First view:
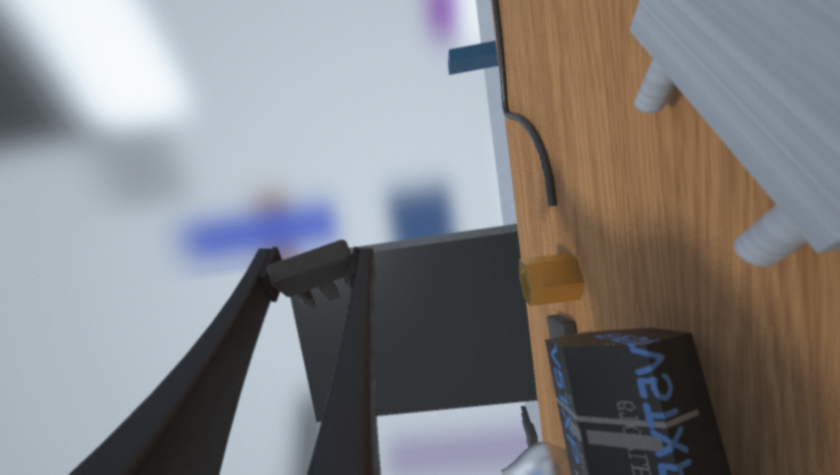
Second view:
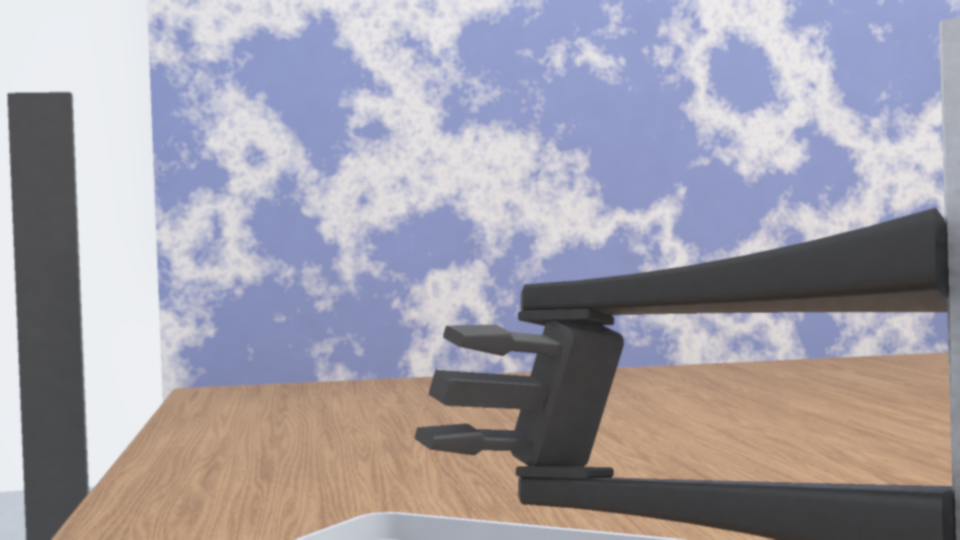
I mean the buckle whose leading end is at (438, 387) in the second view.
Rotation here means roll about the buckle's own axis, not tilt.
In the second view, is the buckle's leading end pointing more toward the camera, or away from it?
toward
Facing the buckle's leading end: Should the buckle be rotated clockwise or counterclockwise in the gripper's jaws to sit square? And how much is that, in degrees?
counterclockwise, 22.1 degrees
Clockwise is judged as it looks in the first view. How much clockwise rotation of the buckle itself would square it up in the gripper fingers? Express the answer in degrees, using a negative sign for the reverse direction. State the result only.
22.1
